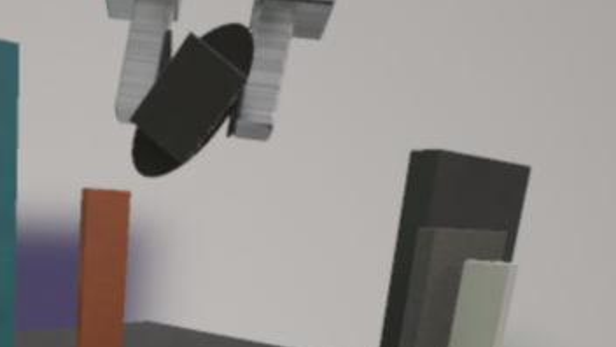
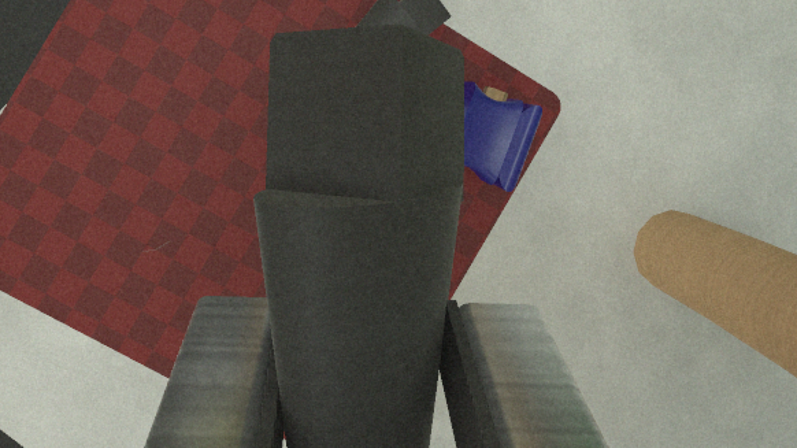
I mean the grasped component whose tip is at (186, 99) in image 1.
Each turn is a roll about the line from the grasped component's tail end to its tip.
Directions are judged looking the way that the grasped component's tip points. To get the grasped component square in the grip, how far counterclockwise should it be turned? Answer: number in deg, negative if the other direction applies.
-29.1
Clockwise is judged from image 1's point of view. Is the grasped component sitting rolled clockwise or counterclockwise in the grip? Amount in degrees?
Clockwise, 29.1°
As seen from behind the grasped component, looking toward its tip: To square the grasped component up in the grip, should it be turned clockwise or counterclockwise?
Clockwise
